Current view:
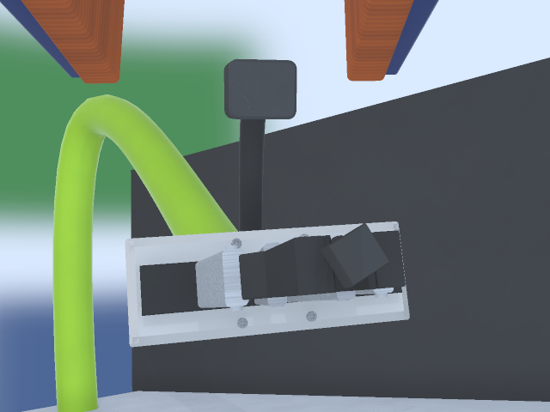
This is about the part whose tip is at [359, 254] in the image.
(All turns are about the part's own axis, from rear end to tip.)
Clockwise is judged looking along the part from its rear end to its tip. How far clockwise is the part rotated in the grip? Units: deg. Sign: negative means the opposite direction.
26
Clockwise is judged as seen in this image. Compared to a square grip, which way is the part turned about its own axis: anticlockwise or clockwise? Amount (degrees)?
26° anticlockwise
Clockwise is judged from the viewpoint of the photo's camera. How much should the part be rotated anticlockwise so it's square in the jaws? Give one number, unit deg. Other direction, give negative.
-26
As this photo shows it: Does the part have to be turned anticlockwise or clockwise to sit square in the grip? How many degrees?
26° clockwise
